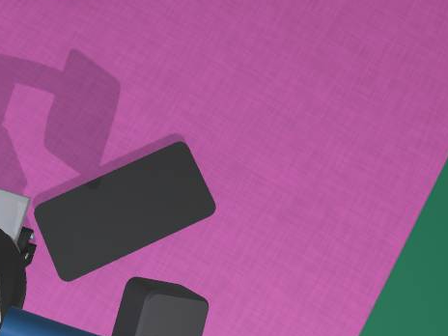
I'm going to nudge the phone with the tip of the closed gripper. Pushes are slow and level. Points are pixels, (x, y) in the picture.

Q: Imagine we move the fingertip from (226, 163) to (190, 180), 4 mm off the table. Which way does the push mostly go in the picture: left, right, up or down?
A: left

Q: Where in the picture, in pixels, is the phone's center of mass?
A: (125, 209)

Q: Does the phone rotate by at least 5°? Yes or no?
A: No
